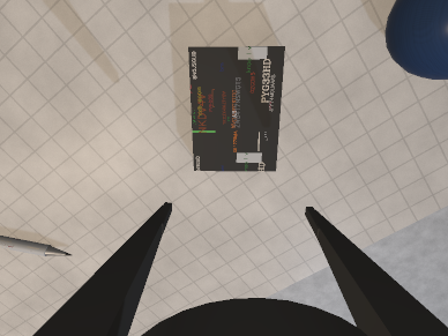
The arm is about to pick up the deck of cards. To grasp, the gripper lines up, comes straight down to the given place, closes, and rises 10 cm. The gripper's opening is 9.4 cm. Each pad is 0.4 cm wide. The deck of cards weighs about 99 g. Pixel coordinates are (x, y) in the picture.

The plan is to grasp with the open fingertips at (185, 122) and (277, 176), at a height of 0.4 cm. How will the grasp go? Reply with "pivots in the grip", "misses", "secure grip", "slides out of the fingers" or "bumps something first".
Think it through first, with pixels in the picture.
Way in: clear.
The fingers overlap it by 1.5 cm from their tips.
They meet a corner or a slope.
That's too steep for friction to hold.
Answer: slides out of the fingers
